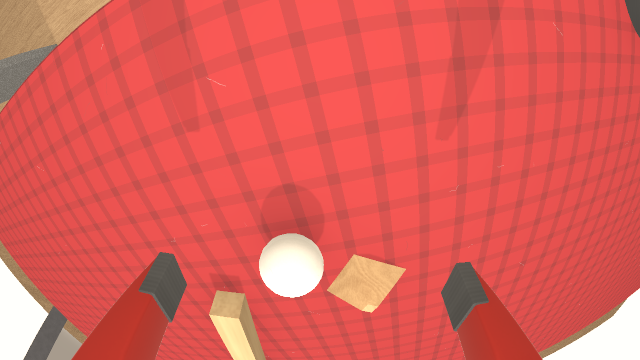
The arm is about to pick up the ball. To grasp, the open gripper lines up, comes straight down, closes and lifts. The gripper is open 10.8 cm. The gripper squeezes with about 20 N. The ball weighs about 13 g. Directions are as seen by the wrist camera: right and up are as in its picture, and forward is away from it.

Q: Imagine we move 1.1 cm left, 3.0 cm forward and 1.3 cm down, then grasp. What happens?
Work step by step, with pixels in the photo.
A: Open fingertips: [192, 275] and [401, 285]
Their height above the table: 3.1 cm
Way in: clear.
The fingers overlap it by 0.3 cm from their tips.
They meet a corner or a slope.
That's too steep for friction to hold.
Answer: It slips out of the fingers as they lift.
